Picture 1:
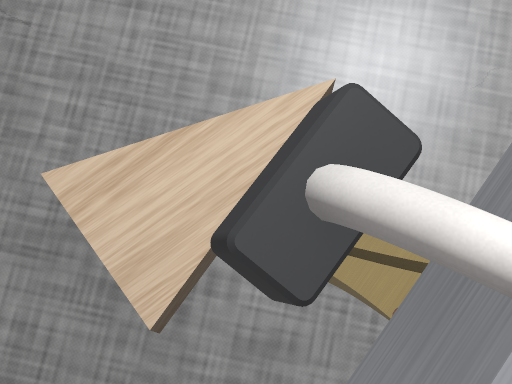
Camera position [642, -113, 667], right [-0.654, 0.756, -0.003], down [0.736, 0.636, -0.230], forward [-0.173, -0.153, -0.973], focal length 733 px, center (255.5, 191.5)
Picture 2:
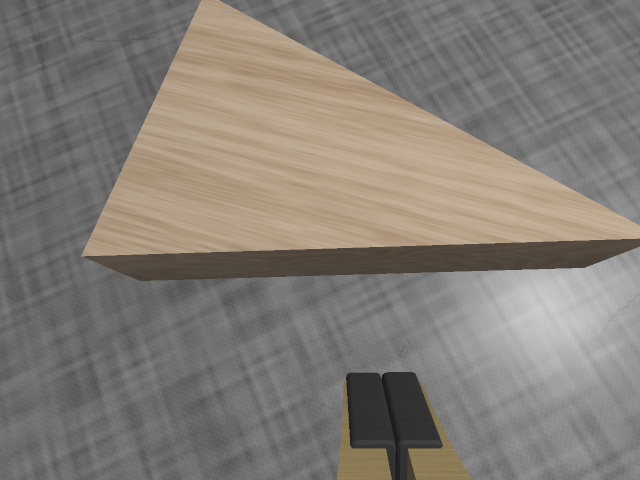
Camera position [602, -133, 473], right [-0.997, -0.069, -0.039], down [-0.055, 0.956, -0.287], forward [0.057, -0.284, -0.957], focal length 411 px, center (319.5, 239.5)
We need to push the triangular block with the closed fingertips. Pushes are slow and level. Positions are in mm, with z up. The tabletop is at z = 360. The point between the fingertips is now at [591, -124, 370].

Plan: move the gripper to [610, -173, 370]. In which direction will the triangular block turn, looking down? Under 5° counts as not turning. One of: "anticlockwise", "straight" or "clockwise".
straight
